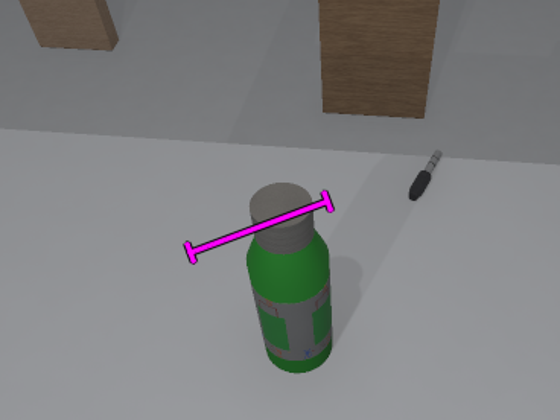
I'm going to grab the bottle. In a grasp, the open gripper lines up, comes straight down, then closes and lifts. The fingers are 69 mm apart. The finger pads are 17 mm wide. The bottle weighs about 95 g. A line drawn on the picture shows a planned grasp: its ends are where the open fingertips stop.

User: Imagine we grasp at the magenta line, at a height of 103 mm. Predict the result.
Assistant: It's held firmly, and lifts cleanly.
